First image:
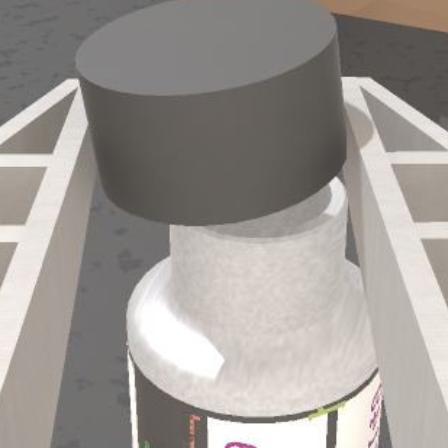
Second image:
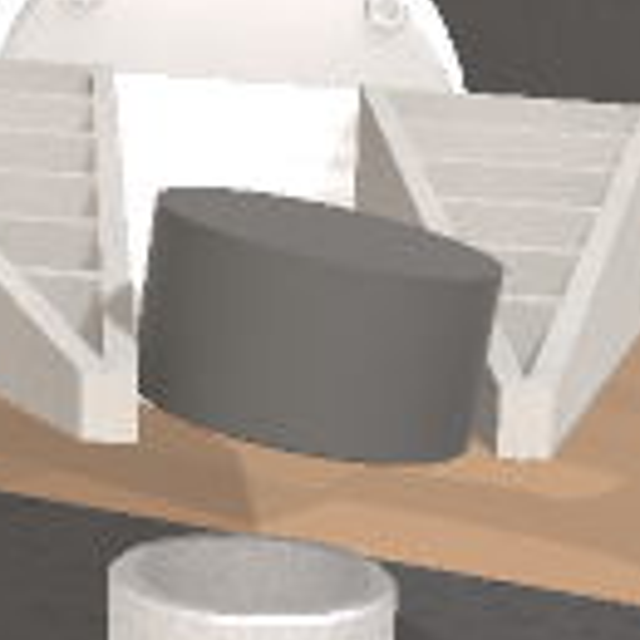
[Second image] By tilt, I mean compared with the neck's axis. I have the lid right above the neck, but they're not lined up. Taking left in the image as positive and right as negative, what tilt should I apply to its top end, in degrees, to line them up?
7°
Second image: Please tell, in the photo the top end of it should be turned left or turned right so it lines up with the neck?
left
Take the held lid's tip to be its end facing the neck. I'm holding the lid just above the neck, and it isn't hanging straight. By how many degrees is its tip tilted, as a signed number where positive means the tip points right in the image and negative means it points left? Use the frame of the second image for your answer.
-7°
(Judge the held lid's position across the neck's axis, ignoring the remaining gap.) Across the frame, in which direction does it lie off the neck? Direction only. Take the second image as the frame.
right
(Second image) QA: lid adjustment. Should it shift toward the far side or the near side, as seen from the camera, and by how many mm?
Near side, 10.9 mm
